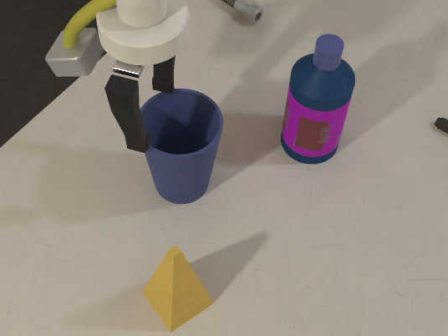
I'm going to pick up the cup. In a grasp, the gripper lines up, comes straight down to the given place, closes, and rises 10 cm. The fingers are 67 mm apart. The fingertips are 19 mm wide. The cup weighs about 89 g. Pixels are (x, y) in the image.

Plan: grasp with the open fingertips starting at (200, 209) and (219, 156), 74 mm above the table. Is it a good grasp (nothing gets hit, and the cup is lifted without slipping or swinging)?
No.
